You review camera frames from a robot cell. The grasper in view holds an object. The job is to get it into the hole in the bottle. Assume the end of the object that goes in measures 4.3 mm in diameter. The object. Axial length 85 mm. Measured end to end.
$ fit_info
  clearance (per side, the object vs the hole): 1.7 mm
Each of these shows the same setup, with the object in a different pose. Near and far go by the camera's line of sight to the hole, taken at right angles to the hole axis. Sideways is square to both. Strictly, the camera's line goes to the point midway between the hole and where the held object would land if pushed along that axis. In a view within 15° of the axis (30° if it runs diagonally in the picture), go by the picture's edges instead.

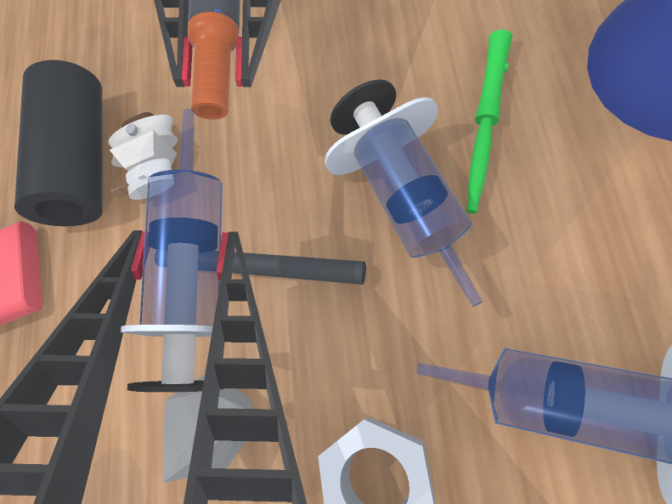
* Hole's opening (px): (209, 111)
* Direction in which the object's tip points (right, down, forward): [0.00, -0.98, 0.20]
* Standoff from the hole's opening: 0.2 mm

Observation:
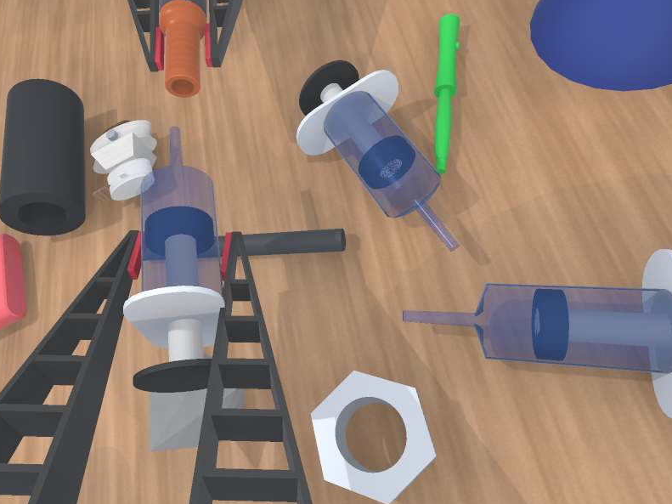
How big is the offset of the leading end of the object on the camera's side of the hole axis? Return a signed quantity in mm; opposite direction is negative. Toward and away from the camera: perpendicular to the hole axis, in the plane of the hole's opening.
-6.1
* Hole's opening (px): (182, 87)
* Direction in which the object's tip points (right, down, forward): [-0.14, -0.88, 0.45]
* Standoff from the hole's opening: 12.7 mm

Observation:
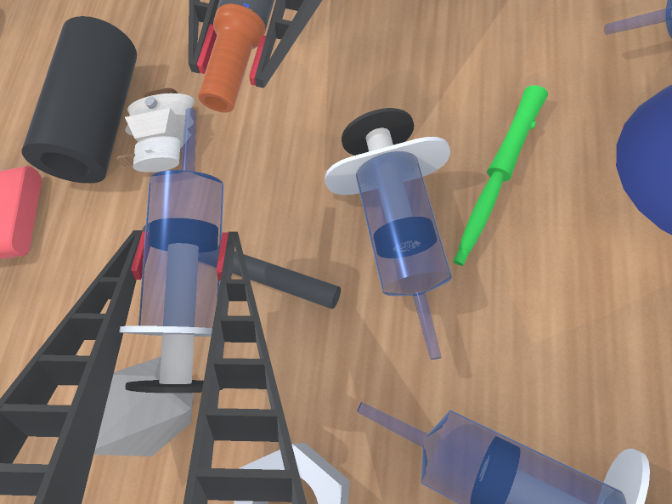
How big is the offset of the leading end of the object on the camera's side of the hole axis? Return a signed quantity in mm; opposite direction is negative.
-3.1
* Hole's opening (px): (215, 103)
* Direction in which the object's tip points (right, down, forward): [0.02, -0.98, 0.19]
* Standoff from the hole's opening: 3.8 mm

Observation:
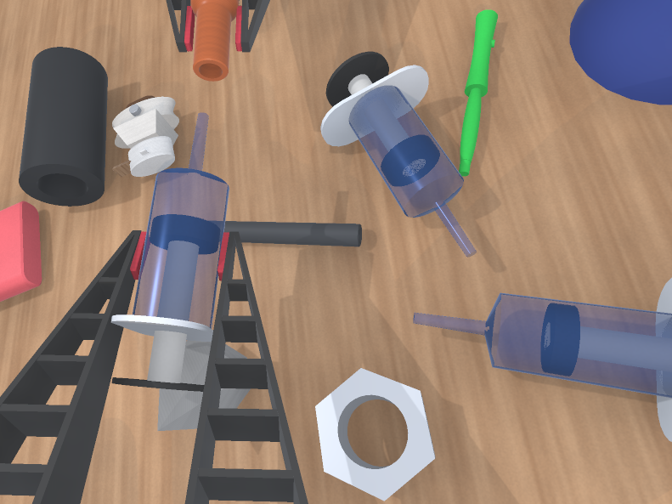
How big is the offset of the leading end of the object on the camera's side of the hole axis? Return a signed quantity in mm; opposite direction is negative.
0.1
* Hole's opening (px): (210, 71)
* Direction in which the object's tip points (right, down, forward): [0.09, -0.96, 0.26]
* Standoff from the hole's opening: 17.0 mm

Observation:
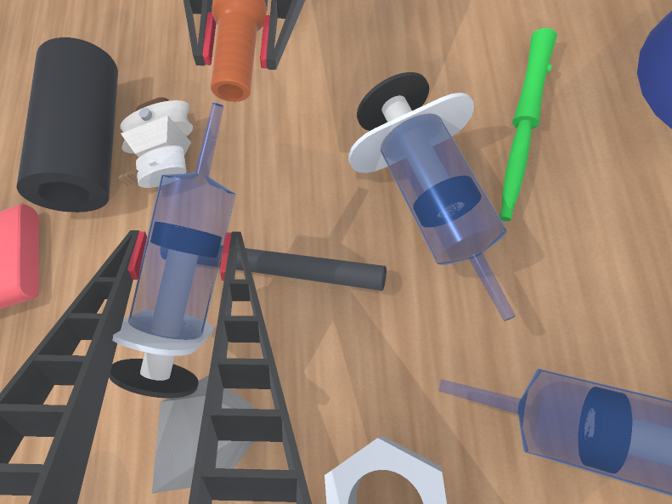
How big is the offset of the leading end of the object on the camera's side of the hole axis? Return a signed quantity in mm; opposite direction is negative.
-1.7
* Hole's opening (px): (230, 91)
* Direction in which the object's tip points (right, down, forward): [0.24, -0.97, -0.06]
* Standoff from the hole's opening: 3.8 mm

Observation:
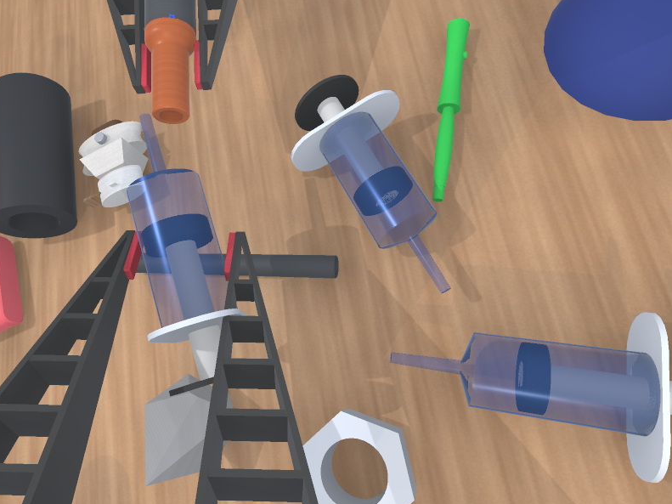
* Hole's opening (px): (171, 116)
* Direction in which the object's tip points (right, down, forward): [-0.30, -0.94, 0.19]
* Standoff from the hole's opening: 0.6 mm

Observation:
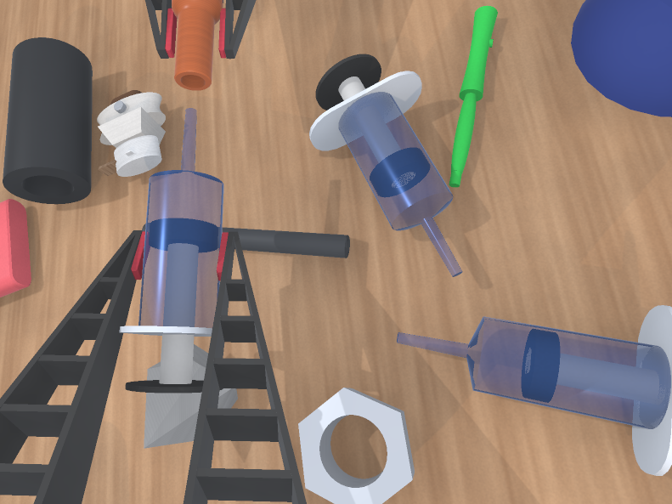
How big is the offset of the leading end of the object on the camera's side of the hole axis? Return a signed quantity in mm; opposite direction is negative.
0.0
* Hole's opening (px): (193, 81)
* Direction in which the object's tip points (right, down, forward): [0.02, -0.98, 0.19]
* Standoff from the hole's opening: 10.0 mm

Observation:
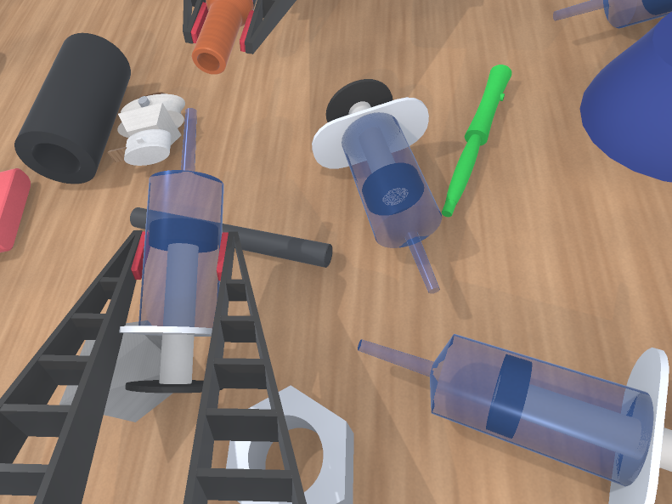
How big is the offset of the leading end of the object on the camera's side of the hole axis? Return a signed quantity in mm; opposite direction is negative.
1.5
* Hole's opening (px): (208, 62)
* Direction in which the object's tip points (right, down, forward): [0.02, -0.98, 0.19]
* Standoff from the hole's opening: 21.7 mm
